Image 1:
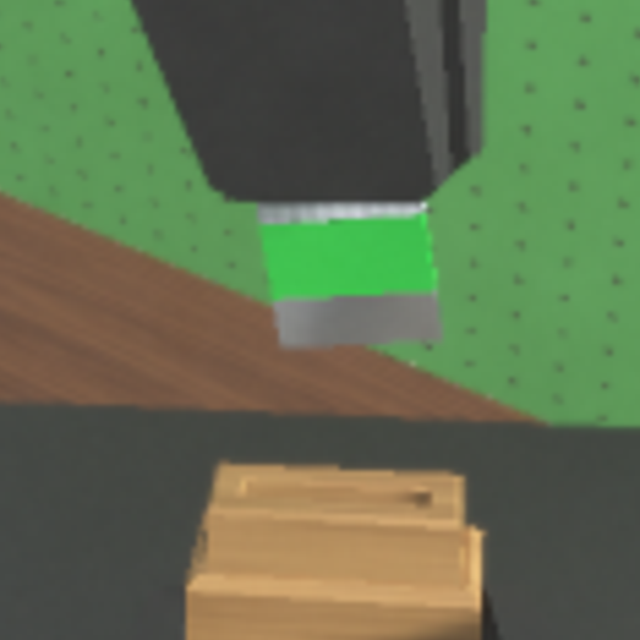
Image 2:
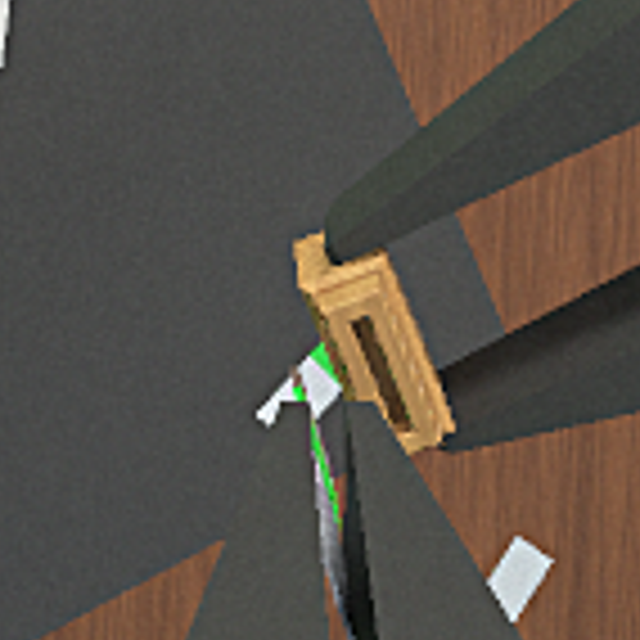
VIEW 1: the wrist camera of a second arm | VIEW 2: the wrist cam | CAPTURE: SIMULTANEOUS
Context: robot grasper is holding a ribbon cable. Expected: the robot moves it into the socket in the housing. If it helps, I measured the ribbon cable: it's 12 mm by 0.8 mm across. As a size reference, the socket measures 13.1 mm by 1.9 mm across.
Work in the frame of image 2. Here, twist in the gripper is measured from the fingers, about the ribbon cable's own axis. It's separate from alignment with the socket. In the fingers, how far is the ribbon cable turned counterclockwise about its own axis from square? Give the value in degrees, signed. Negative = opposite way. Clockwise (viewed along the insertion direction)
+16
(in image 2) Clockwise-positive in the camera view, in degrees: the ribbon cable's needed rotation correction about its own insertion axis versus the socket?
-5°
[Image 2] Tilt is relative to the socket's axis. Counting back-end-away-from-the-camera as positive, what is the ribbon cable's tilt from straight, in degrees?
8 degrees
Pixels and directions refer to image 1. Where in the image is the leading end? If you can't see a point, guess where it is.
(361, 342)
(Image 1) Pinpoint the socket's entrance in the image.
(335, 490)
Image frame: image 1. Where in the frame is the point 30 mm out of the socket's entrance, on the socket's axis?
(331, 99)
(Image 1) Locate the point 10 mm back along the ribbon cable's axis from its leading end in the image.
(341, 218)
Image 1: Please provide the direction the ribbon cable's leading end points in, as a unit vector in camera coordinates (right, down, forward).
[0.18, 0.93, 0.32]
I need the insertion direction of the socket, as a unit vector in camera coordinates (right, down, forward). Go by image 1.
[0.04, 0.93, 0.36]
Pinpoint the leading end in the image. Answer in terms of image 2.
(311, 420)
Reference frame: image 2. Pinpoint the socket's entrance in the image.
(382, 378)
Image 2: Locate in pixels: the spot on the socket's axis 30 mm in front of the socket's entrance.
(409, 502)
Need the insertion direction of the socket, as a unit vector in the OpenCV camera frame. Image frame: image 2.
[0.05, -0.16, 0.99]
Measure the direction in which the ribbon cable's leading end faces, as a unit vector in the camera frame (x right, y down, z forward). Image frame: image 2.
[0.01, -0.29, 0.96]
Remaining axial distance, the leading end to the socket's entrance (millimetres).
8.0 mm
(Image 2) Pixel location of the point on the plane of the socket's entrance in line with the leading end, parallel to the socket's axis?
(308, 391)
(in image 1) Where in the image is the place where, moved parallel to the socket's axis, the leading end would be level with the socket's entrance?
(362, 437)
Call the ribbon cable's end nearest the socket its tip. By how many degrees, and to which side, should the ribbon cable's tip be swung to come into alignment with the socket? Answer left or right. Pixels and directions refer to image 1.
8 degrees, left
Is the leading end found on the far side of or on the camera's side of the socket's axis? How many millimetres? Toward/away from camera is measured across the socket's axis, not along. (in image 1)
7.4 mm to the far side
